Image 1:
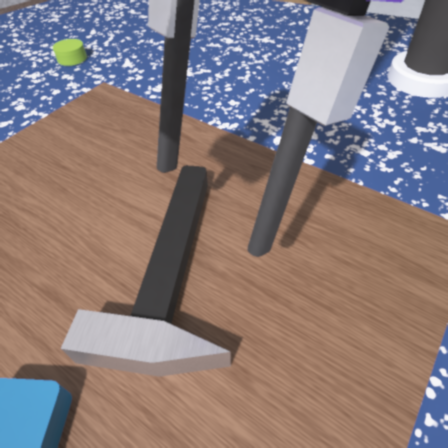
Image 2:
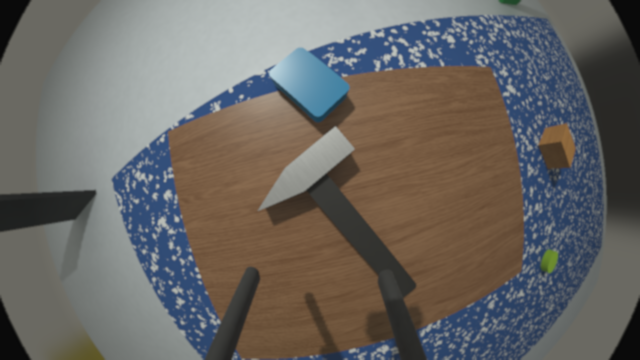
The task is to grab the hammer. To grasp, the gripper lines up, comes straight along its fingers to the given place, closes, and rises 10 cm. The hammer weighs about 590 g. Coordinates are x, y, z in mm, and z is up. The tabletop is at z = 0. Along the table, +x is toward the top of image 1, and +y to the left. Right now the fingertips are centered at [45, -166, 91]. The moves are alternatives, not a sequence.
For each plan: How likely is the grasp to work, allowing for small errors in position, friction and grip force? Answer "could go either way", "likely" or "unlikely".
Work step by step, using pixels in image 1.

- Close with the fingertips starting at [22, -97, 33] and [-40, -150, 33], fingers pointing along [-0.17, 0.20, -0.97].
Open fingertips: [116, 286] and [183, 376]
Their height above the table: 33 mm
Way in: clear.
Between the pads: nothing. They close 3 mm short of it.
Answer: unlikely

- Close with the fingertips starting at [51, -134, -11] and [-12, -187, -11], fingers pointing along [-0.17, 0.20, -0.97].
Open fingertips: [178, 282] and [241, 354]
Their height above the table: -11 mm
Way in: a finger hits the hammer at [183, 248].
Answer: unlikely
